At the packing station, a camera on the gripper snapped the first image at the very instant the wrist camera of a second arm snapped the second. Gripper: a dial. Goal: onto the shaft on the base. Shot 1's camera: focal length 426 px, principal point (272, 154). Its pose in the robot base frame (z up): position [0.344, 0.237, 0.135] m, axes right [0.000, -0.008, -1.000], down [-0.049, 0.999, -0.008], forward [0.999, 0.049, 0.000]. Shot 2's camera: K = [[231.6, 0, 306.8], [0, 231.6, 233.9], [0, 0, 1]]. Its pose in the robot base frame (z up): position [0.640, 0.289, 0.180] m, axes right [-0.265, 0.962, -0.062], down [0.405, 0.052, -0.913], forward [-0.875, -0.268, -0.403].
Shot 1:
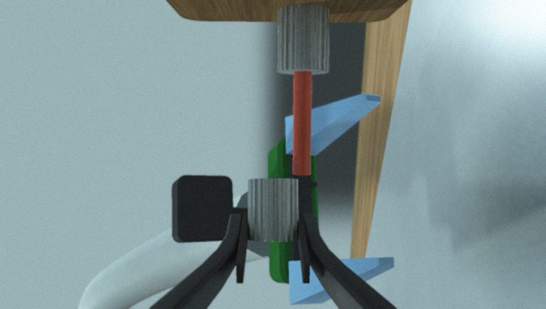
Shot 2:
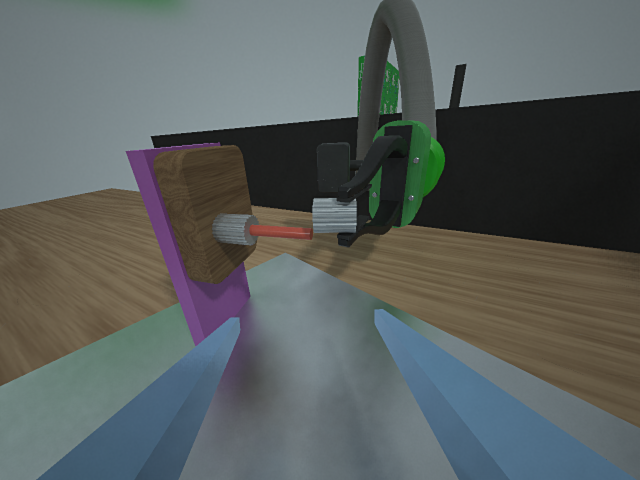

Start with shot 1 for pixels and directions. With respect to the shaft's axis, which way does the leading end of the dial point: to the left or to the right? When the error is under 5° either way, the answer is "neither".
neither
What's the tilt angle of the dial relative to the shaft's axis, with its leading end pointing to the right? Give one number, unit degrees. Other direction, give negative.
-1
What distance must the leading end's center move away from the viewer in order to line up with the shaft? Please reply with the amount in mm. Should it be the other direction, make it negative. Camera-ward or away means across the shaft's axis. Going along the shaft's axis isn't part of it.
1.7
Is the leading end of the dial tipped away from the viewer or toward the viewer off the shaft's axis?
away
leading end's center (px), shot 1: (273, 179)
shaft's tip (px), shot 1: (301, 174)
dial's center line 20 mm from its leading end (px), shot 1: (273, 229)
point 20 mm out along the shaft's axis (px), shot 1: (300, 222)
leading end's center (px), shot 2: (314, 215)
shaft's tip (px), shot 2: (311, 234)
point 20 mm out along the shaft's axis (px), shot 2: (344, 236)
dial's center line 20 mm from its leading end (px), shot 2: (348, 215)
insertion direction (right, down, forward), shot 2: [-0.95, -0.07, 0.30]
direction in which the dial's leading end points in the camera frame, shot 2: [-0.99, 0.00, 0.13]
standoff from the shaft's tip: 2.0 mm
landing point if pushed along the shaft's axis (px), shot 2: (310, 215)
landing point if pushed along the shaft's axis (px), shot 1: (273, 174)
